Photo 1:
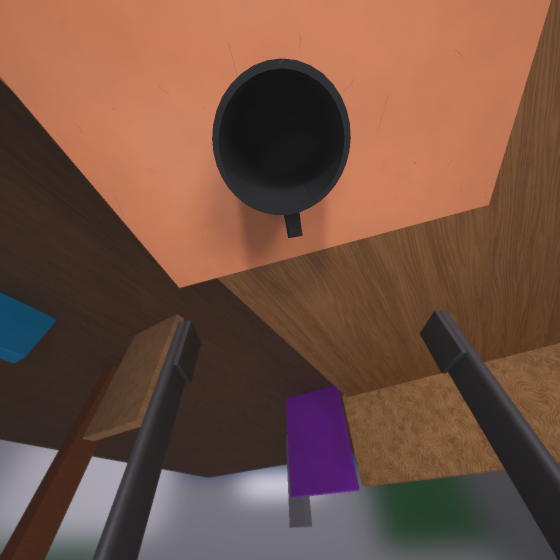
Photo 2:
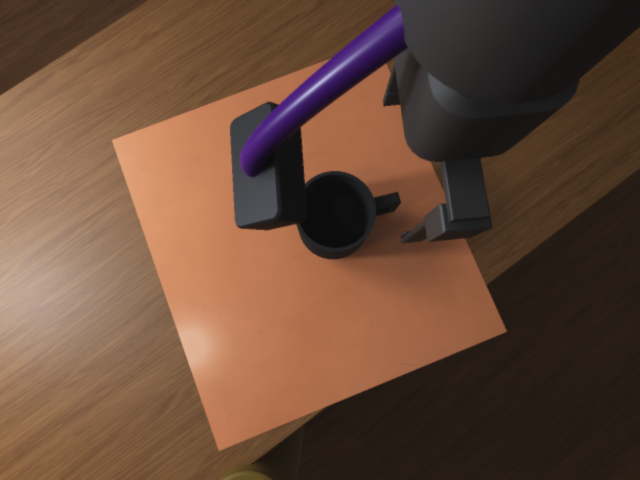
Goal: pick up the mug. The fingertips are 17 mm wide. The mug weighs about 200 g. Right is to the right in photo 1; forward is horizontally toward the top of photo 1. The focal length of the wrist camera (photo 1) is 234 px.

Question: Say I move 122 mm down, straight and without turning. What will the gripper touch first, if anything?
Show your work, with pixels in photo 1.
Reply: Path of the gripper's tip: [311, 326] to [292, 207]
Height above the table: 166 mm to 43 mm
Nothing is in the way.
Answer: Nothing
